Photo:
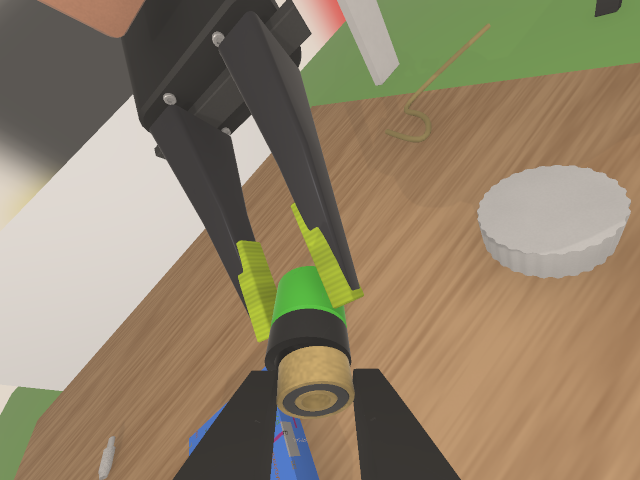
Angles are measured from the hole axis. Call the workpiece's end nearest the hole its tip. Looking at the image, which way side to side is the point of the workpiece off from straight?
Left
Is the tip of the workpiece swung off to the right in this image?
No.
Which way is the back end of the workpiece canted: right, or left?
It's canted right.
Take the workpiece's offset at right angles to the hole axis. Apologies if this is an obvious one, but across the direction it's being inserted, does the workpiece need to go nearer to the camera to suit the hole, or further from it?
further
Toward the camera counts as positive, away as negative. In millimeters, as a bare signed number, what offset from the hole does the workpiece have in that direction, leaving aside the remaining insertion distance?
3
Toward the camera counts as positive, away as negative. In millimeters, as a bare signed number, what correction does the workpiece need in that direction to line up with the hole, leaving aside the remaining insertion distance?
-3
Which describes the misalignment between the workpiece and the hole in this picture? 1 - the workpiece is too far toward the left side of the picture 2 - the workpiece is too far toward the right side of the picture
2
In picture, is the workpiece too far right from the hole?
Yes
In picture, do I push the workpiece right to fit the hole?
No
